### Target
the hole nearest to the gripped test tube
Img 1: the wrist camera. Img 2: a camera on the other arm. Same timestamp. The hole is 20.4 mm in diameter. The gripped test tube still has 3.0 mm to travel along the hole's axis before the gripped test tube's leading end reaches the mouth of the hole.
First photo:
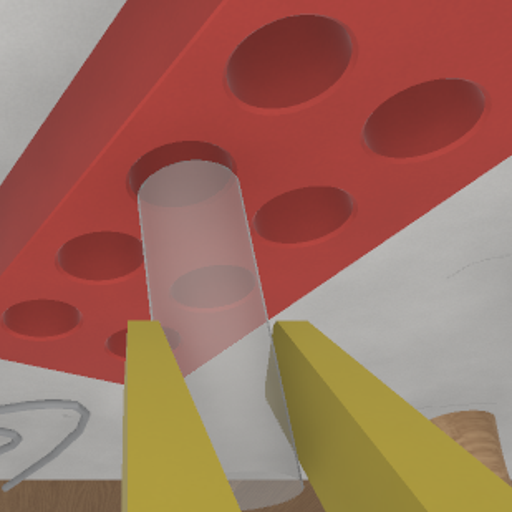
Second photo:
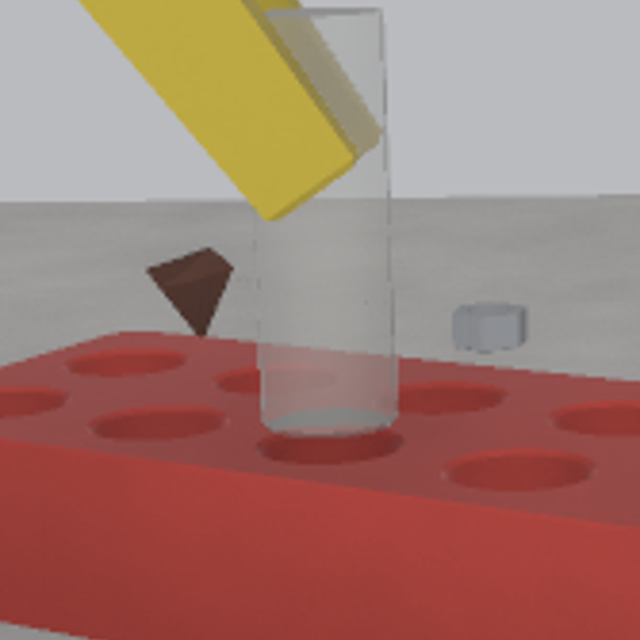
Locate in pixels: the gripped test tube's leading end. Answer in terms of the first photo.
(187,190)
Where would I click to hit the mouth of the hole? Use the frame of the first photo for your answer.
(180,178)
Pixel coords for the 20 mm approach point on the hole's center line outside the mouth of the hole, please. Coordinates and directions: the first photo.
(193,261)
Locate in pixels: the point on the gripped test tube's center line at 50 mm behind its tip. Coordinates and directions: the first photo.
(226,431)
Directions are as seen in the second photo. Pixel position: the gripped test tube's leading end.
(330,423)
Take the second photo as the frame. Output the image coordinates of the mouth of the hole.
(330,444)
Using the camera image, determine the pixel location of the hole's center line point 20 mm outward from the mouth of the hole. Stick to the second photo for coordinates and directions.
(324,311)
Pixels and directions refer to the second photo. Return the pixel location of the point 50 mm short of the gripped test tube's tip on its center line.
(316,82)
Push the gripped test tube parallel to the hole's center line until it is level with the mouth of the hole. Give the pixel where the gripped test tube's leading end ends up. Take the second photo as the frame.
(330,442)
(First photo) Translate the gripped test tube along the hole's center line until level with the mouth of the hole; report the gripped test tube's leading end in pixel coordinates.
(185,178)
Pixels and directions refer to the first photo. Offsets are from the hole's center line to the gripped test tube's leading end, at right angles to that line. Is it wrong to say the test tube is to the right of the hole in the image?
No
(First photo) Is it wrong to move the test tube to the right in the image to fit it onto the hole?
Yes
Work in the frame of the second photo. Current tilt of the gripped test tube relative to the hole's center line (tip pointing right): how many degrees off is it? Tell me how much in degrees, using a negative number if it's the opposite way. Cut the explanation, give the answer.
0
